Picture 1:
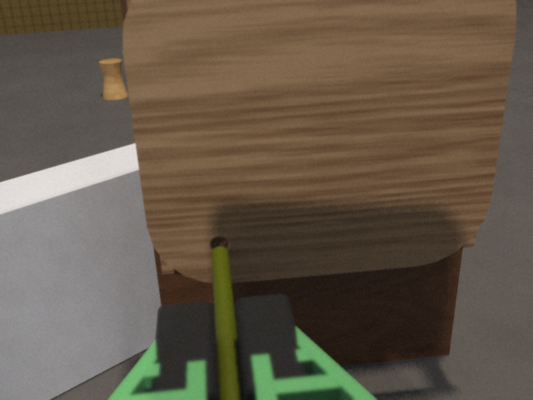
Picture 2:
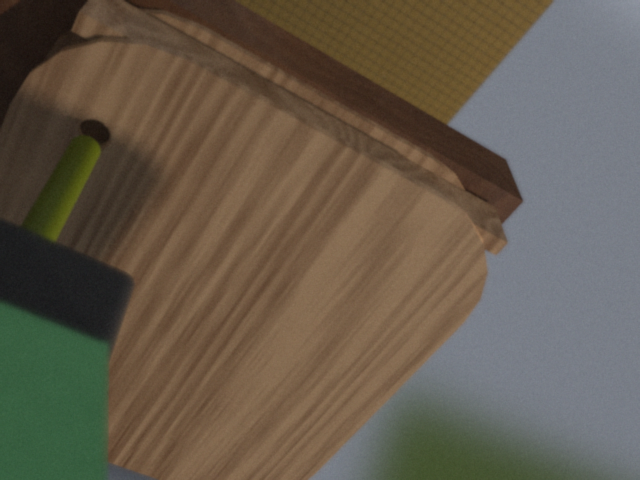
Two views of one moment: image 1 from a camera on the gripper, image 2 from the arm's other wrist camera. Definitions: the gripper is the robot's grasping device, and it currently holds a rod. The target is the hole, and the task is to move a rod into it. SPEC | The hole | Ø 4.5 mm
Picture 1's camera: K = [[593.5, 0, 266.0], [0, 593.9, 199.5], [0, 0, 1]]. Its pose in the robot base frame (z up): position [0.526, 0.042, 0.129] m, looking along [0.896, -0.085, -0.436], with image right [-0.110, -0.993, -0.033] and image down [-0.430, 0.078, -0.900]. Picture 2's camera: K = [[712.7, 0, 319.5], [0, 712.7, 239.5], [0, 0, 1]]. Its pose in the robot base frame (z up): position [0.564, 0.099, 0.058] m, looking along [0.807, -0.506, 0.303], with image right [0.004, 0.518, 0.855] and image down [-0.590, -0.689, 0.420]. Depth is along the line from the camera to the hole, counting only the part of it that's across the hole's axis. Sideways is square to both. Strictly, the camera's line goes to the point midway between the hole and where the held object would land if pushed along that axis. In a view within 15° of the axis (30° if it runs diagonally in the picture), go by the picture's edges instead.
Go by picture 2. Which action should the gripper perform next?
It's lined up and straight, so guide it straight in.
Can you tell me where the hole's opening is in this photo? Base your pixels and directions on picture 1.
[219, 245]
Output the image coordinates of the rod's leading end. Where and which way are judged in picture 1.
[219, 252]
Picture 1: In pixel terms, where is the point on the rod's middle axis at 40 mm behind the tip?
[228, 364]
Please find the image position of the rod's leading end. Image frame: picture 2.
[86, 146]
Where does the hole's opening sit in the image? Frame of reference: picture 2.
[92, 134]
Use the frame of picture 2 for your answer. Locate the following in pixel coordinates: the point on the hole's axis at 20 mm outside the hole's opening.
[48, 214]
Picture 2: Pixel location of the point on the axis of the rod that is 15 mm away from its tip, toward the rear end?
[52, 207]
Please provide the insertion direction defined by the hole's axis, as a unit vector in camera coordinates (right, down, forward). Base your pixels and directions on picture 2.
[0.00, -0.59, 0.81]
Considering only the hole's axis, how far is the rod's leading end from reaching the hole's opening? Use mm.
4 mm
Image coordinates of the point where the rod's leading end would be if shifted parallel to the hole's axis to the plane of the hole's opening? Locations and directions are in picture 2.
[92, 134]
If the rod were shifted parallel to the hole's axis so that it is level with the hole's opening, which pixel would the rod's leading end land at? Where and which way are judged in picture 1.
[219, 245]
